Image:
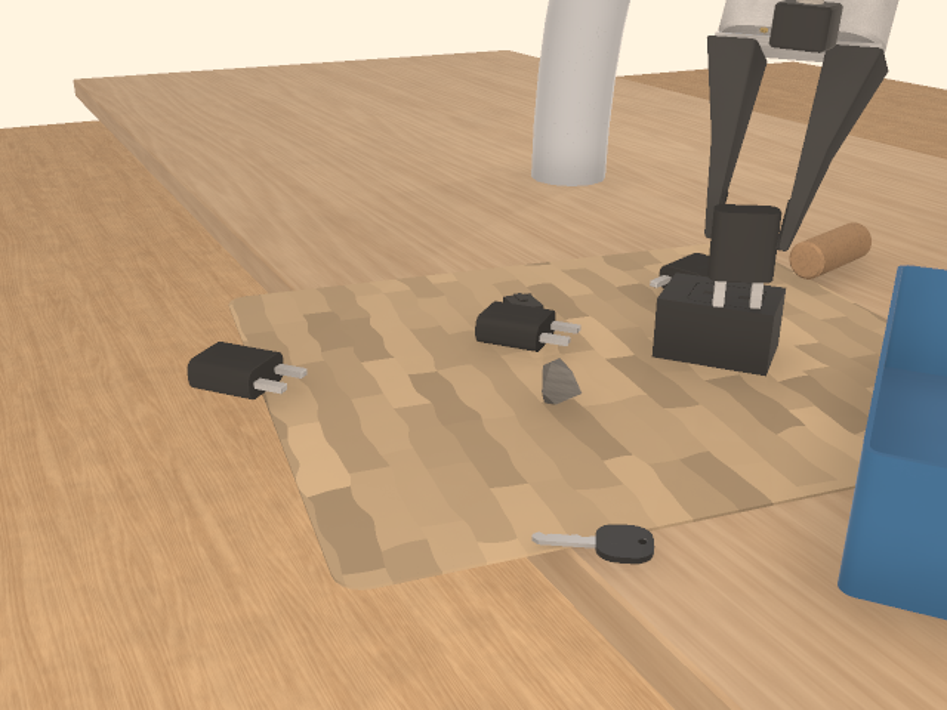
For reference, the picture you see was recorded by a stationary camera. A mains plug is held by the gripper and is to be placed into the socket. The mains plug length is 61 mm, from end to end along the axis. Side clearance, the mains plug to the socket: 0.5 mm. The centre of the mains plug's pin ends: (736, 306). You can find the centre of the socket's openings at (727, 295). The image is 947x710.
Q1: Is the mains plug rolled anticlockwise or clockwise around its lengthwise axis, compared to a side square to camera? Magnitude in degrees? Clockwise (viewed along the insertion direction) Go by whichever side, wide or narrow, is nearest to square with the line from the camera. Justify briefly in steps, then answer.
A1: Across its tip, its midline runs from (712, 305) to (760, 307)
Square to the camera, that would run from (712, 304) to (760, 309)
So it's rolled about 10° anticlockwise
=> 10° anticlockwise
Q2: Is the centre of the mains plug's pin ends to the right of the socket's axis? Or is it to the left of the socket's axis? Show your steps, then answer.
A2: Tip at (736, 306), socket at (727, 295)
Gap along the axis ≈ 0.2 mm
Pushed straight in, it lands at (736, 307)
Its miss has a component of 10.2 px to the right
Scale that way ≈ 1.67 px/mm
Offset = 10.2 / 1.67 = 6.1 mm
=> right
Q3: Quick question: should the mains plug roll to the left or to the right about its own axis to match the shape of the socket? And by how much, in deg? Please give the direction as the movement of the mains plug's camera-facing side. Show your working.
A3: Across its tip, its midline runs from (712, 305) to (760, 307)
Matched to the socket, that would run from (712, 303) to (760, 310)
So it's rolled about 17° to the right
=> 17° left
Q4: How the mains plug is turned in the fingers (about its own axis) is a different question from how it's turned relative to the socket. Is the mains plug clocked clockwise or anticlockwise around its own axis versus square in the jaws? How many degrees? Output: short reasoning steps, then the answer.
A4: Across its tip, its midline runs from (712, 305) to (760, 307)
Square in the fingers, that would run from (713, 302) to (759, 311)
So it's rolled about 26° anticlockwise
=> 26° anticlockwise
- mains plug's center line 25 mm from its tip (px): (740, 267)
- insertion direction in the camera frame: [-0.01, 0.91, 0.41]
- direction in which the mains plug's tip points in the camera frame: [-0.01, 0.91, 0.41]
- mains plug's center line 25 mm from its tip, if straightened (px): (740, 267)
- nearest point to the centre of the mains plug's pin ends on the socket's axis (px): (727, 295)
